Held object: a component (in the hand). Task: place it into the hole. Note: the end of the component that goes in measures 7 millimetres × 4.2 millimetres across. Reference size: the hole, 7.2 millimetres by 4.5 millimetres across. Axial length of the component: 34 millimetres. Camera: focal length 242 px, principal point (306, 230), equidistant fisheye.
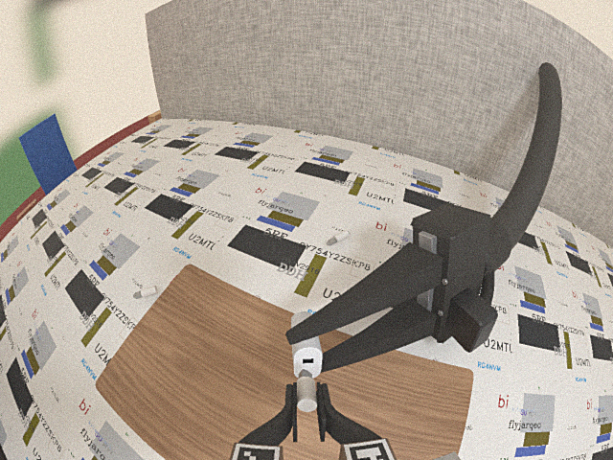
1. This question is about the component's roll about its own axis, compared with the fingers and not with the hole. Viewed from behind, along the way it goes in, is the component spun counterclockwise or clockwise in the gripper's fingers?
clockwise
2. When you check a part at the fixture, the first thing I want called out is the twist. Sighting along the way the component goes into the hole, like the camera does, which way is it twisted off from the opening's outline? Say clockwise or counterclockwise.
clockwise
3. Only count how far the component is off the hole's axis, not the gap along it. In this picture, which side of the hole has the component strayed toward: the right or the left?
It has strayed toward the left.
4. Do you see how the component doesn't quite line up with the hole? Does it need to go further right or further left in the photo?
It needs to go further right.
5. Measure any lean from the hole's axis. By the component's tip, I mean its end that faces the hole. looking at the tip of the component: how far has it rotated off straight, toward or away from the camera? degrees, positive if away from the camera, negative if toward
+17°
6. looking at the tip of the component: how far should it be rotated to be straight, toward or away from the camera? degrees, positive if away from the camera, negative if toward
-17°
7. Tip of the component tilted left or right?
Right
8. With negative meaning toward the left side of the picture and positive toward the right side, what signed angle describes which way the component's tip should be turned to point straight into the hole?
-2°
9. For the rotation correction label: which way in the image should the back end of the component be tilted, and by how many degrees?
Right, 2°
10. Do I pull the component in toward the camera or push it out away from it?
Push it out away from the camera, 3 mm.
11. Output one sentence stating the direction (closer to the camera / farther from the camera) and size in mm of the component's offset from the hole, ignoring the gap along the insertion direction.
The component is 3 mm closer to the camera.
